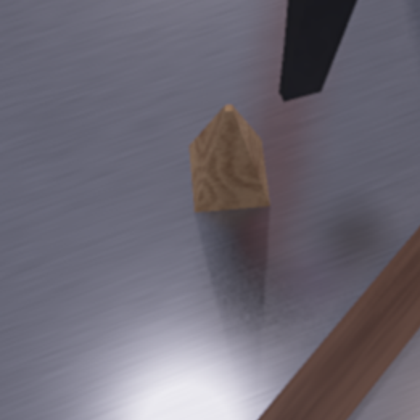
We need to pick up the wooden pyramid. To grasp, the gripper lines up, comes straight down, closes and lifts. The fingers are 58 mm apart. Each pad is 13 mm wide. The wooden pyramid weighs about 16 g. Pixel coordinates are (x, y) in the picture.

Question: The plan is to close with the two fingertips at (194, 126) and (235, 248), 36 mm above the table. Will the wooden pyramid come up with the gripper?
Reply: No.
